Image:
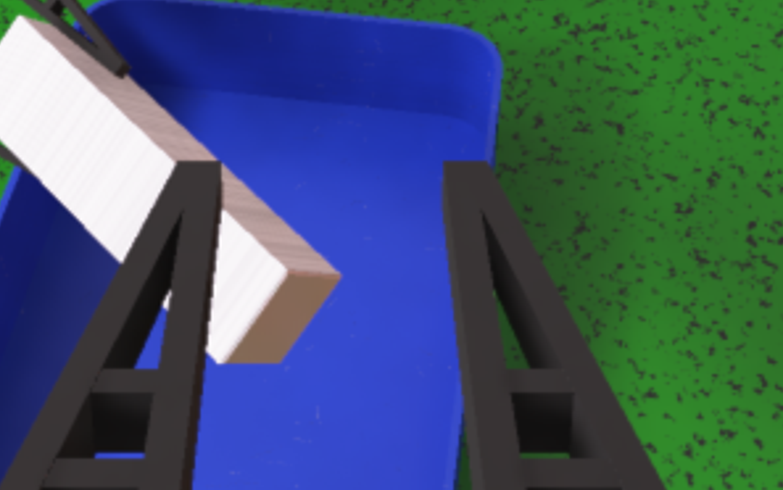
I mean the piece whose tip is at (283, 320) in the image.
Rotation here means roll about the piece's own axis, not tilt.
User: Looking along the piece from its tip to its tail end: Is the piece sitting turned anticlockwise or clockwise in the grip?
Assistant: anticlockwise
